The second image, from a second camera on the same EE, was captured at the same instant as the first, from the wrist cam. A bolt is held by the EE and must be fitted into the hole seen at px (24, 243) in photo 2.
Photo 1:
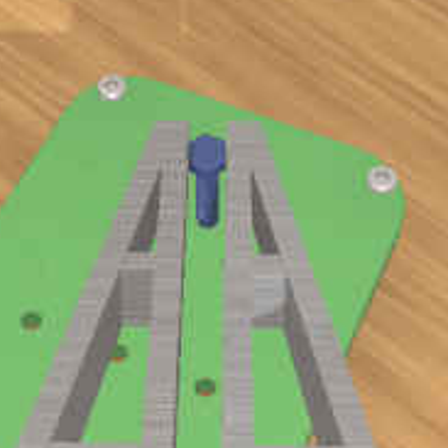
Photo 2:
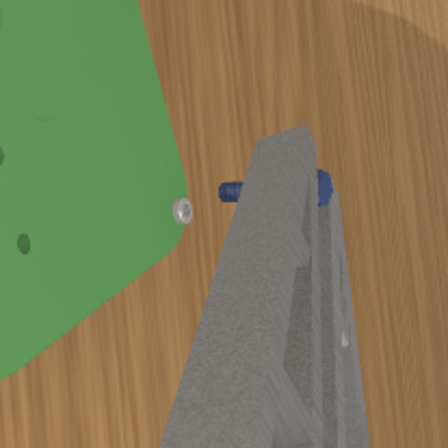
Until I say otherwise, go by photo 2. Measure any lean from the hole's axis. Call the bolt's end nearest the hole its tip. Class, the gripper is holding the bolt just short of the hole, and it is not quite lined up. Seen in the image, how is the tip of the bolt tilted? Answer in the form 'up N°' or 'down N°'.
up 4.0°
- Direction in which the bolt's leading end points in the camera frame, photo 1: [-0.01, 0.53, 0.85]
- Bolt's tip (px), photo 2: (223, 192)
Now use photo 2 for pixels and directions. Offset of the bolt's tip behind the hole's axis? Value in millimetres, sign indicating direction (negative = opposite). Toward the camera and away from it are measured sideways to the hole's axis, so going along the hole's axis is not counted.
5.0
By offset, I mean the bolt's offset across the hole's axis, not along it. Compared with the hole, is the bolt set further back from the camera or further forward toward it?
Further back
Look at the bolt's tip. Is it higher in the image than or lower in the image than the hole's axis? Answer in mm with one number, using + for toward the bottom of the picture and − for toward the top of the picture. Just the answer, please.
-3.7
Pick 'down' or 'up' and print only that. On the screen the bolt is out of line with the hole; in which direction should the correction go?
down
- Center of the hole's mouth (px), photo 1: (205, 387)
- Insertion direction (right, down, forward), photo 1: [-0.02, 0.63, 0.78]
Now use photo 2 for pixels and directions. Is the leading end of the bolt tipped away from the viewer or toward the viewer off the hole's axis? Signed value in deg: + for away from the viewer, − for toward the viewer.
5.7
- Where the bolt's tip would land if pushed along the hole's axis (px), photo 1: (207, 350)
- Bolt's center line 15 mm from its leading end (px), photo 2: (312, 188)
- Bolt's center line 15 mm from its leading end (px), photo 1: (207, 158)
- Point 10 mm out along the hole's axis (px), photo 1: (205, 350)
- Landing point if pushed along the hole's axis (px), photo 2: (40, 216)
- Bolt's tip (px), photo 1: (207, 219)
